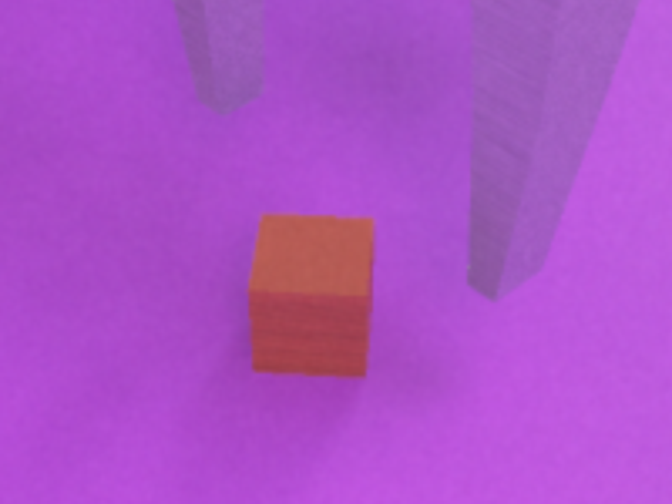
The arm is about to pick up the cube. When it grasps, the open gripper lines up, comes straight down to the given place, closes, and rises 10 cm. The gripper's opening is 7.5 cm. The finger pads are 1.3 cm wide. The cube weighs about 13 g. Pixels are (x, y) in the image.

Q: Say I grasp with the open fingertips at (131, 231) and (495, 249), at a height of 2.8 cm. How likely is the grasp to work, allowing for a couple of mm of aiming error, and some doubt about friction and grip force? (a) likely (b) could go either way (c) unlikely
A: c
